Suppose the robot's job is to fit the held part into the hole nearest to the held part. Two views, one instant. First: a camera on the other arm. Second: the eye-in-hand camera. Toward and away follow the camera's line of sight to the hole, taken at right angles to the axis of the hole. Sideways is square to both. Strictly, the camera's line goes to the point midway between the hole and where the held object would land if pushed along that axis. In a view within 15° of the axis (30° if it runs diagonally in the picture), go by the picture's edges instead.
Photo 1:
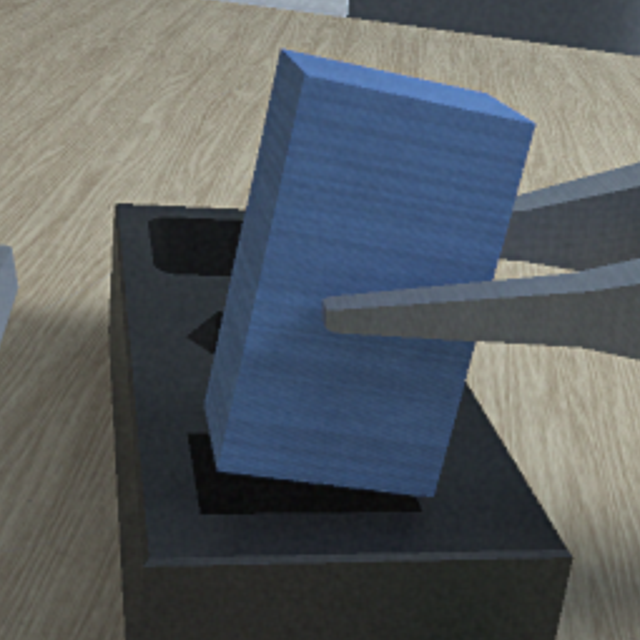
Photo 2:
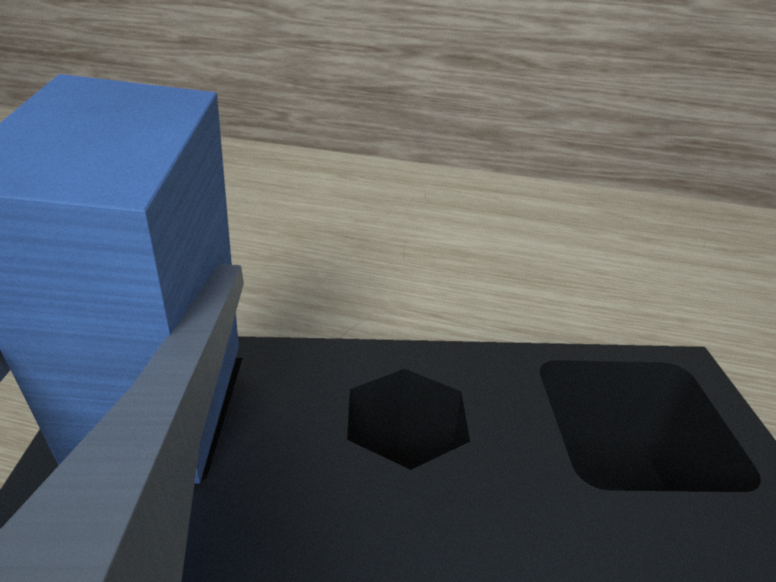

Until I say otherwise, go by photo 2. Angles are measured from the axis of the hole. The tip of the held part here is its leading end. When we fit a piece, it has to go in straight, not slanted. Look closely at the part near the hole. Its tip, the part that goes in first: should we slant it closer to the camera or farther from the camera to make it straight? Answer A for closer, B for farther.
A

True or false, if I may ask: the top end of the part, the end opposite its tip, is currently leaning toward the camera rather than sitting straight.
True

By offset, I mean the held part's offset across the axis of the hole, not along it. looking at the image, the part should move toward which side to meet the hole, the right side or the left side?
the right side

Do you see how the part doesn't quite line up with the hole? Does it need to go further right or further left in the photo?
It needs to go further right.

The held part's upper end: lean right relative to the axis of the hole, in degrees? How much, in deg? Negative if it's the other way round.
0

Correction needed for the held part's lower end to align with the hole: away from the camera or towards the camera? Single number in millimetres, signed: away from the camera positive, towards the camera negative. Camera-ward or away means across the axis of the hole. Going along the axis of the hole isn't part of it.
2.3

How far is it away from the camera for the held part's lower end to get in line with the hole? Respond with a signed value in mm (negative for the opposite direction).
2.3

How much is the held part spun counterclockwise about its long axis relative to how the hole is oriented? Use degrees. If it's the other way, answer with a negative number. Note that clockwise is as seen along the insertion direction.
-1

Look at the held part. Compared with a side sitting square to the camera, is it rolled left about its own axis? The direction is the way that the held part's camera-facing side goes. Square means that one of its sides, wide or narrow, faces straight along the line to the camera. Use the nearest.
yes
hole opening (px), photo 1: (301, 471)
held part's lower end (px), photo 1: (314, 450)
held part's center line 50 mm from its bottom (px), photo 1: (366, 238)
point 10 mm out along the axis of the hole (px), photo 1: (305, 431)
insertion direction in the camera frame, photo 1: [-0.12, 0.92, 0.38]
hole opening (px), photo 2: (167, 410)
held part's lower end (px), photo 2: (161, 403)
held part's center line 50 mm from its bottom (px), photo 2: (128, 268)
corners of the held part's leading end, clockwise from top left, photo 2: (129, 338), (238, 347), (199, 484), (62, 474)
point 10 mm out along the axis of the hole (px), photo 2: (161, 385)
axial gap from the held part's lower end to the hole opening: 5.3 mm
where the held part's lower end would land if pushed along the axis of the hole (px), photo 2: (164, 416)
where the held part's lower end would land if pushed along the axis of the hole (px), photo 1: (312, 471)

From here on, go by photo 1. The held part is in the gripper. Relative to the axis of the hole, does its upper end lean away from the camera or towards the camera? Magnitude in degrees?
away, 6 deg

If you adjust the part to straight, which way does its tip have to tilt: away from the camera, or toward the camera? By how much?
Away from the camera, 6 degrees

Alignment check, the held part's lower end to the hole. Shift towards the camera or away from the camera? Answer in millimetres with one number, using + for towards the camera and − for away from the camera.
0.5

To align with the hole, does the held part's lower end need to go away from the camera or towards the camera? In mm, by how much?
towards, 0.5 mm
